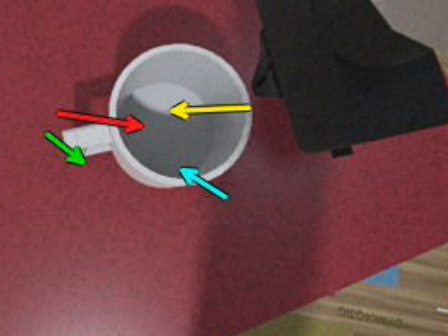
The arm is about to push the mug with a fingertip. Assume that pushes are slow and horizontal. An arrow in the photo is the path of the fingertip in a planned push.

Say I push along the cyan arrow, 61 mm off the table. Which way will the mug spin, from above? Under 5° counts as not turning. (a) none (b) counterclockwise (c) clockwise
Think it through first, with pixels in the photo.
The push goes from (225, 197) to (182, 170).
In the photo, it goes mostly left.
The center of mass is at (160, 127). Projected to the push's height, it's at (163, 123).
The push's line passes below the center of mass.
Pushing left, below the center of mass, turns it clockwise.
Answer: c
